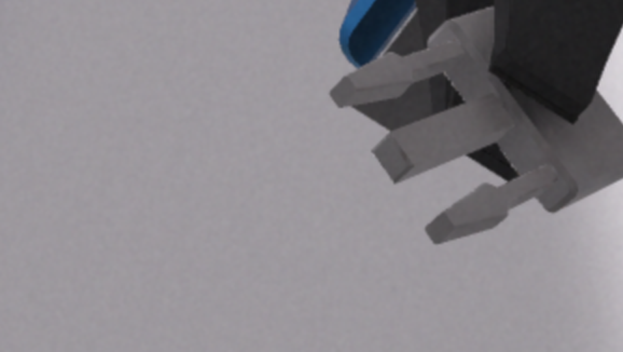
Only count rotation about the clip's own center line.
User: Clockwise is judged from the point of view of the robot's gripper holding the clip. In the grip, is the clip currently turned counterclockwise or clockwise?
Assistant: Counterclockwise
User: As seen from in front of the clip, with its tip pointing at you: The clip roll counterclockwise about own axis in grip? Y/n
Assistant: No
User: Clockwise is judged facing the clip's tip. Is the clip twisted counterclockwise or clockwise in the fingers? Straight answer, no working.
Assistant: Clockwise
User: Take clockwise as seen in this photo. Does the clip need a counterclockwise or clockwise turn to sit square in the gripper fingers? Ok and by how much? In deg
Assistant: Counterclockwise, 7°
